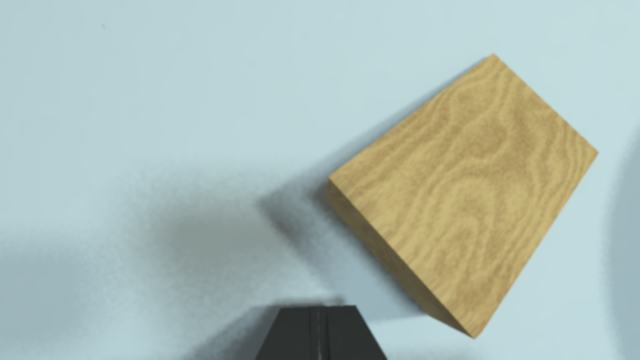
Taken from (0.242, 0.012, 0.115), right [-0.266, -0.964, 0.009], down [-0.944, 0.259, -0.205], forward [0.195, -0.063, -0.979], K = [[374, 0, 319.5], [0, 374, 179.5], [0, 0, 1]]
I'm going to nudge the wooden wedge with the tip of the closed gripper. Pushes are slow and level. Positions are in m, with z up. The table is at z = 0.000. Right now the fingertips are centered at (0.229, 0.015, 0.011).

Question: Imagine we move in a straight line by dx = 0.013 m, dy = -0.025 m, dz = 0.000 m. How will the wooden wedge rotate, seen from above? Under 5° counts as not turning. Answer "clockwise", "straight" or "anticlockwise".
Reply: straight
